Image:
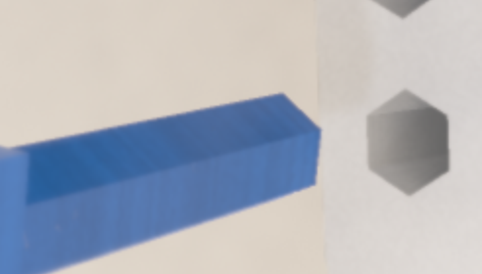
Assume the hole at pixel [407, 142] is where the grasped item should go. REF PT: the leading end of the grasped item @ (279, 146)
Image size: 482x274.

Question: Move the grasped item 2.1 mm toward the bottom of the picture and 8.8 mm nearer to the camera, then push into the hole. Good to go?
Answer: No. Tilt the grasped item's back end 4° toward the top of the picture and 3° further from the camera, pivoting on its leading end. Twist it 11° anticlockwise, as seen from its back end. Then make that move, and slide it straight in.
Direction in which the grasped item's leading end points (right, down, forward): [0.47, -0.10, 0.88]
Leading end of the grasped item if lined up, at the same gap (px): (338, 154)
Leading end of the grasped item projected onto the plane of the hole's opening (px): (350, 136)
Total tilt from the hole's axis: 4°
